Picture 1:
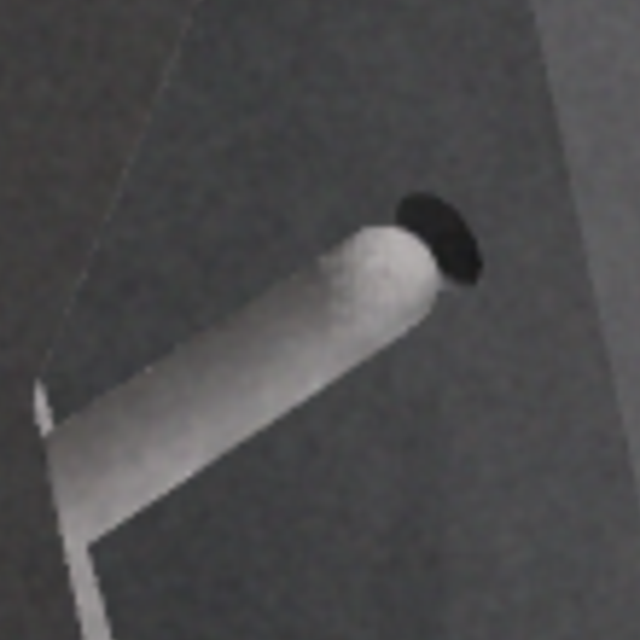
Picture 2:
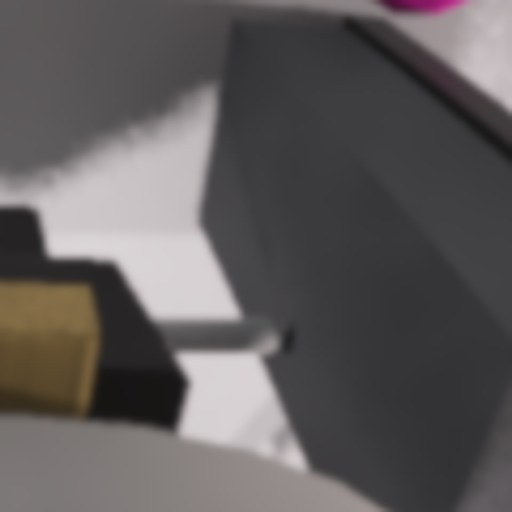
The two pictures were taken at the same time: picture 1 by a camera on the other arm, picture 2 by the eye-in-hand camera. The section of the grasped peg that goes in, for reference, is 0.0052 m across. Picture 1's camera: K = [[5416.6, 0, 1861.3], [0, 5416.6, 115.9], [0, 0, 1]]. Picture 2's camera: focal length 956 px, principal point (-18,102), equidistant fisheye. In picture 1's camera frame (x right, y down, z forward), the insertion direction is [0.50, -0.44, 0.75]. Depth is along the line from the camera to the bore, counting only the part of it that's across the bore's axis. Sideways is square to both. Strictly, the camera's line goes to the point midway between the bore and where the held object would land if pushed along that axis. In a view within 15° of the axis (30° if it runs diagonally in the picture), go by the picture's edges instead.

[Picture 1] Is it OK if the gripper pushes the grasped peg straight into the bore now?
Yes. It's lined up and straight, so push it straight in.
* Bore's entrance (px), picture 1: (438,242)
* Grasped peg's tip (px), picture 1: (419,256)
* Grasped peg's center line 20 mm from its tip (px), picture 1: (112,458)
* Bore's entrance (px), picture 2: (287,336)
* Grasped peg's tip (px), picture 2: (279,336)
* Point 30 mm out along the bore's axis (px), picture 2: (87,333)
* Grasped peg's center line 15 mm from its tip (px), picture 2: (181,335)
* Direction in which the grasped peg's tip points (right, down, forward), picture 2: [1.00, 0.06, 0.05]
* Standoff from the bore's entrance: 1.3 mm
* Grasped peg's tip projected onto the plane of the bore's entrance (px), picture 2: (287,336)
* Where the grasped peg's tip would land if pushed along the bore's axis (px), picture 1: (438,244)
